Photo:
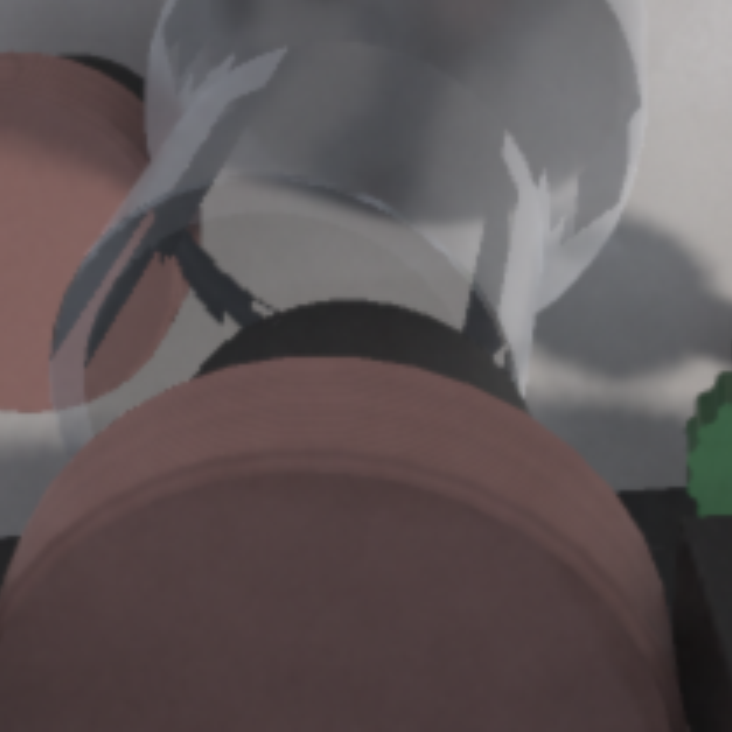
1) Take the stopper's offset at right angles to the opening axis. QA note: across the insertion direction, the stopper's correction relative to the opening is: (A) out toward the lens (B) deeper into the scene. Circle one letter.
A
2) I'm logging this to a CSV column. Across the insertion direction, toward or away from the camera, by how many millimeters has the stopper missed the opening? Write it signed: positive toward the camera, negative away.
-1.3
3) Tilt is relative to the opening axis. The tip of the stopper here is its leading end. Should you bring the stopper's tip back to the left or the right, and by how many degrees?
The right, 6°
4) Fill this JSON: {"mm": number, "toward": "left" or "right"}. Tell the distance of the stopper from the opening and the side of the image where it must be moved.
{"mm": 7.4, "toward": "left"}
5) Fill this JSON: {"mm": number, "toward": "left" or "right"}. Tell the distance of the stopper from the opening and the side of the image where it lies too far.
{"mm": 7.4, "toward": "right"}
